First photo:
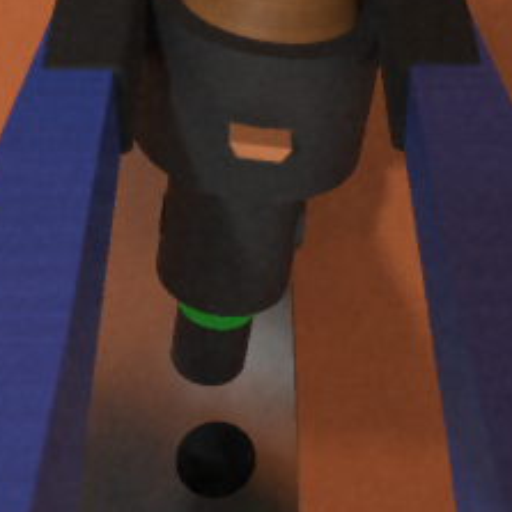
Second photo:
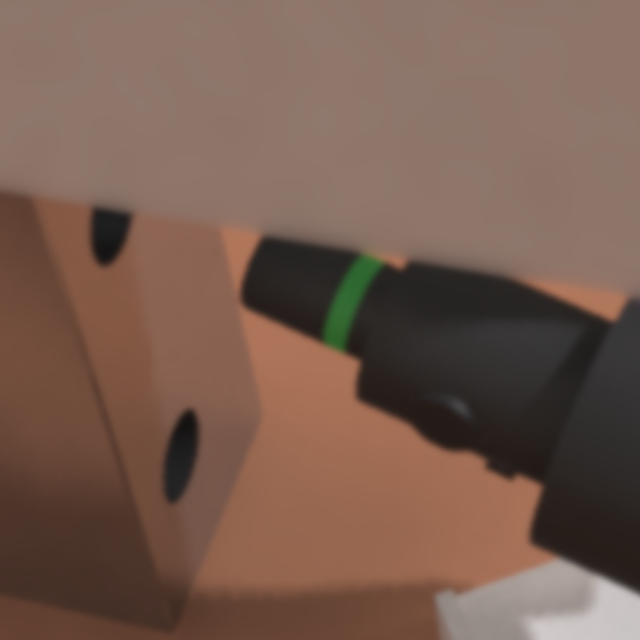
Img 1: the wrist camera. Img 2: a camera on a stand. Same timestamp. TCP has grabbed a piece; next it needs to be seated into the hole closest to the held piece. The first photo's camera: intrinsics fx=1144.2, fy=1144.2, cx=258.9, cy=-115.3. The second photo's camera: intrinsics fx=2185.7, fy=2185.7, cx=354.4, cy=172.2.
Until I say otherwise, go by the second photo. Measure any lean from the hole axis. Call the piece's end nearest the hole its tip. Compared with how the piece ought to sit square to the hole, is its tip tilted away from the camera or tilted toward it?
Toward it
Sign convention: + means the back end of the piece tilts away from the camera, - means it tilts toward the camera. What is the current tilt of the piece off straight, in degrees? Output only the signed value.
+3
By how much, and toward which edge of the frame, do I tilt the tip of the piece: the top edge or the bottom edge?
14° toward the bottom edge
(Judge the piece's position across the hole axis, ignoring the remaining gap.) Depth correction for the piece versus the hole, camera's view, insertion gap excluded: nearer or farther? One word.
nearer
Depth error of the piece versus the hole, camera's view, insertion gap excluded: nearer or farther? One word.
farther
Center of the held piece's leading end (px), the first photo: (207, 358)
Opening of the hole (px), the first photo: (215, 458)
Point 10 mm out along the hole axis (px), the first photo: (213, 410)
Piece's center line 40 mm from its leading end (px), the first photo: (254, 83)
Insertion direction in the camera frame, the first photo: [0.01, 0.85, 0.52]
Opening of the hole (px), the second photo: (112, 212)
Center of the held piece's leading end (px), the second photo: (261, 261)
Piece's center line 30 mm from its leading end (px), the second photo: (552, 392)
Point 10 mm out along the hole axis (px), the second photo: (211, 229)
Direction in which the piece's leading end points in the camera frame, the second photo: [-0.89, -0.39, 0.24]
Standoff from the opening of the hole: 14.1 mm
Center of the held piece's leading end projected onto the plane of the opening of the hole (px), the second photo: (124, 237)
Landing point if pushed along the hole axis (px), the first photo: (210, 426)
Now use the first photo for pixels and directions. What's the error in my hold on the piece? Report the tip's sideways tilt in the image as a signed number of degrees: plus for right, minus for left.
-10°
